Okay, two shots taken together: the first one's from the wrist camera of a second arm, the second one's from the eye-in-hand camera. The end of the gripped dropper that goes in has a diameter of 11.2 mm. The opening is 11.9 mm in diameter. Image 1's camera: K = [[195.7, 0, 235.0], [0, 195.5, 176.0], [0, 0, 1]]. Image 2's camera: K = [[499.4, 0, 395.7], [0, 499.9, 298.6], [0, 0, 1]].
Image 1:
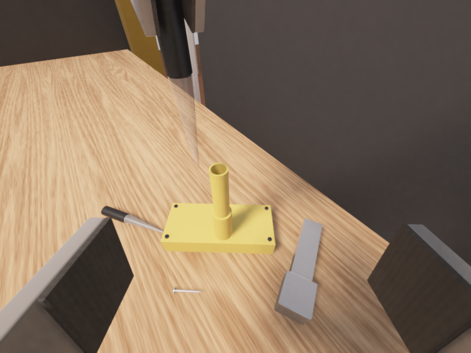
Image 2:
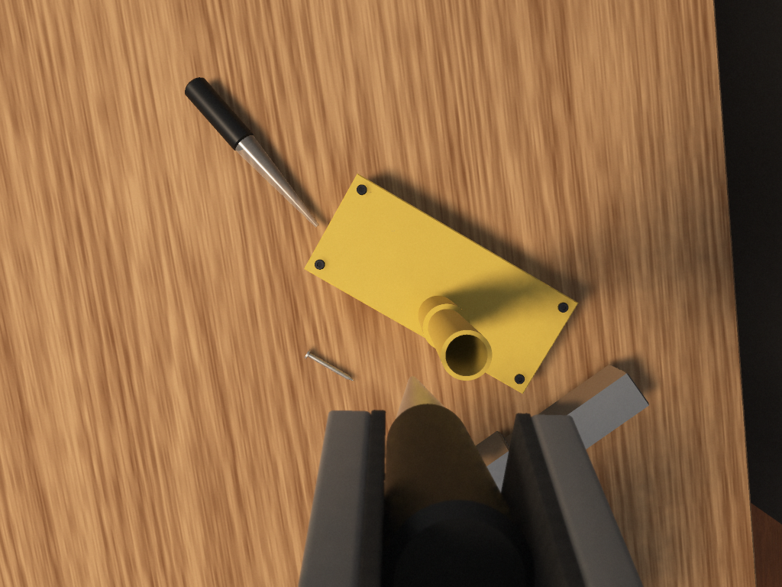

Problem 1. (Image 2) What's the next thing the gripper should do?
Tilt the gripped dropper's tail end 4.4° toward the bottom of the picture, pivoting on its tip. Shift the gripped dropper 15.6 mm to the right and 3.6 mm toward the top of the picture. Then push it straight in.
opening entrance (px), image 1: (218, 169)
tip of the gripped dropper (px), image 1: (197, 164)
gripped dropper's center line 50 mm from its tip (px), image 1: (181, 81)
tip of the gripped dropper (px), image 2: (412, 380)
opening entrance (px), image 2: (466, 355)
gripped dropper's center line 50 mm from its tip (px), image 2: (426, 438)
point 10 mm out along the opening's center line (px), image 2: (472, 363)
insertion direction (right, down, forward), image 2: [0.00, -0.09, 1.00]
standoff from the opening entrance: 14.0 mm
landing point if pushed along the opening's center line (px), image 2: (410, 368)
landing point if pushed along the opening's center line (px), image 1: (200, 179)
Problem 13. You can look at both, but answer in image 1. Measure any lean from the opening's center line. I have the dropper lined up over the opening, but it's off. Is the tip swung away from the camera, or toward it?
Toward the camera.
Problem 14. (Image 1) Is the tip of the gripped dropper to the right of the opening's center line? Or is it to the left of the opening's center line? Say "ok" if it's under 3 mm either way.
left
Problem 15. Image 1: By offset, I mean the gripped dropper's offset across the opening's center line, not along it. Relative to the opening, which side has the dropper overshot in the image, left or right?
Left
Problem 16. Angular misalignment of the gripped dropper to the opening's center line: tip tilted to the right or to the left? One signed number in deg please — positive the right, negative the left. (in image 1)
1.2
